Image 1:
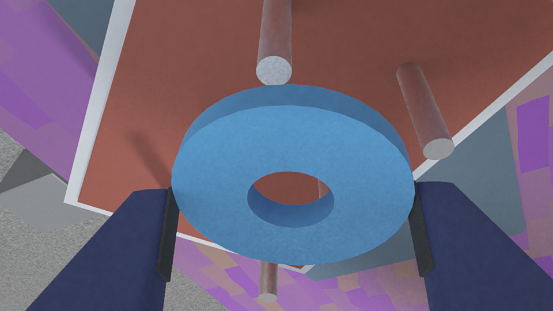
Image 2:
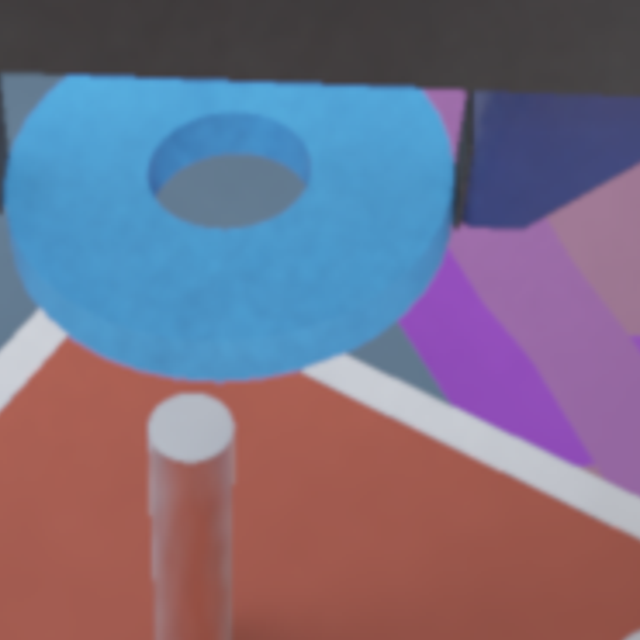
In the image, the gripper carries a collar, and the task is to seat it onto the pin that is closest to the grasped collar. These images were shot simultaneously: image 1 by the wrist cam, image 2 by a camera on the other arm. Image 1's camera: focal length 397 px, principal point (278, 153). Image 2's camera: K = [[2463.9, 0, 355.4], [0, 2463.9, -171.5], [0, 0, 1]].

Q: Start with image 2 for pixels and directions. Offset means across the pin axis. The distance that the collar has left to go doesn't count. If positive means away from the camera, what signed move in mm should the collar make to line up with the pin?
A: +2 mm

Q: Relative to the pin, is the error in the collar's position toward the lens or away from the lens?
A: Toward the lens

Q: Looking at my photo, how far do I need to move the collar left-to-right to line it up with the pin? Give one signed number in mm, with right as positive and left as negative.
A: -5 mm

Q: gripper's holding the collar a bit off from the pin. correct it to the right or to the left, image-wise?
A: to the left

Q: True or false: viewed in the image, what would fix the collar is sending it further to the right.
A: False

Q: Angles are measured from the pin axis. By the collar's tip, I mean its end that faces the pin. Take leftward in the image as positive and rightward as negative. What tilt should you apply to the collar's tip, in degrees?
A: 3°

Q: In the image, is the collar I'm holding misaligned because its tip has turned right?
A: Yes
